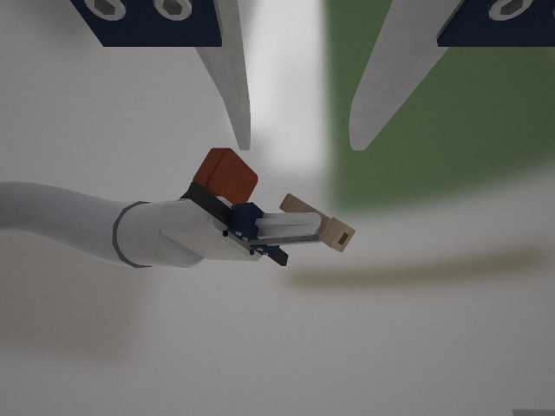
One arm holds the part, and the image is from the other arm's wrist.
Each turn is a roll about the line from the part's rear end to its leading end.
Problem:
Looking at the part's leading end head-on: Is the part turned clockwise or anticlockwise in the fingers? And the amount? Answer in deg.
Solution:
11° anticlockwise
